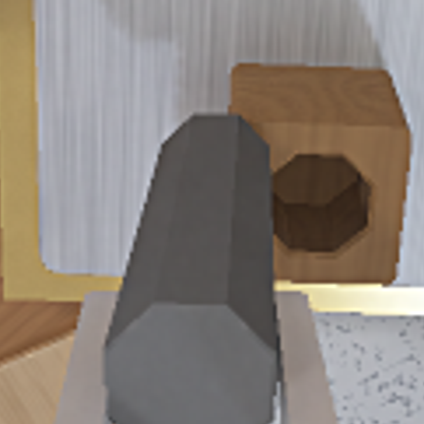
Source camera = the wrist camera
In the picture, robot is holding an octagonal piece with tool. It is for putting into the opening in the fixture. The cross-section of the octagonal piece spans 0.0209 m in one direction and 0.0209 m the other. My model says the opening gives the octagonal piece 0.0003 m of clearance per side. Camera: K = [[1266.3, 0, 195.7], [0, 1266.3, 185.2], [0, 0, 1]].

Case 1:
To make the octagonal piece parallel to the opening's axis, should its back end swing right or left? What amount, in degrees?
right, 1°

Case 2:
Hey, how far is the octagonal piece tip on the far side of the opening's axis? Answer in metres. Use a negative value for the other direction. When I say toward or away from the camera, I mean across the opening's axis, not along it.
-0.0117

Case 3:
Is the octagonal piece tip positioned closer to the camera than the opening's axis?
yes

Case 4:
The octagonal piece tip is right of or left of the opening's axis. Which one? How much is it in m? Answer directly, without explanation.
left, 0.0191 m

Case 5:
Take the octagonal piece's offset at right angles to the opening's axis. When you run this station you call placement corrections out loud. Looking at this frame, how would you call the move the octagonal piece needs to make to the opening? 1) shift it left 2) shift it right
2

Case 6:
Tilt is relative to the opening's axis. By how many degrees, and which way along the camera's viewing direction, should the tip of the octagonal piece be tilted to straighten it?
8° toward the camera

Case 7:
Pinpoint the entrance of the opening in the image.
(316, 206)

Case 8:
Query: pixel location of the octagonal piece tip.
(215, 165)

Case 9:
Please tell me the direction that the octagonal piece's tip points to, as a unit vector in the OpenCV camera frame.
[0.05, -0.29, 0.96]

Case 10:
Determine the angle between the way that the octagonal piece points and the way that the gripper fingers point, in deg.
14°

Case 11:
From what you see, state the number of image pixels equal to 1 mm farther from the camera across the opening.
4.5

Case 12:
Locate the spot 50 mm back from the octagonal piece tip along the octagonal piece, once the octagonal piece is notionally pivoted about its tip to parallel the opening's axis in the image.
(213, 294)

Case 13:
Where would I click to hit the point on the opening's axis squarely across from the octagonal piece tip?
(316, 212)

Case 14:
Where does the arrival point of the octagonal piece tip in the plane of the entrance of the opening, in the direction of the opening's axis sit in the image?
(215, 160)
